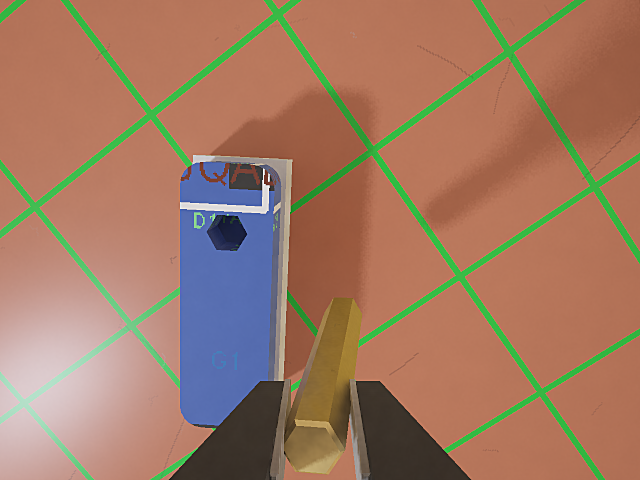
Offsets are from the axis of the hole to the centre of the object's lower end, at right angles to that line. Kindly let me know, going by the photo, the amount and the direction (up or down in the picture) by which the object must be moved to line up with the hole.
Up, 19 mm
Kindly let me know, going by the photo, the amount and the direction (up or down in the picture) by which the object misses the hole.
Down, 19 mm
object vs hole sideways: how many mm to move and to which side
28 mm, left
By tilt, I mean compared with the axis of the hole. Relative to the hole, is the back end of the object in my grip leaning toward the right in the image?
No
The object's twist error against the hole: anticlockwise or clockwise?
The twist error is anticlockwise.
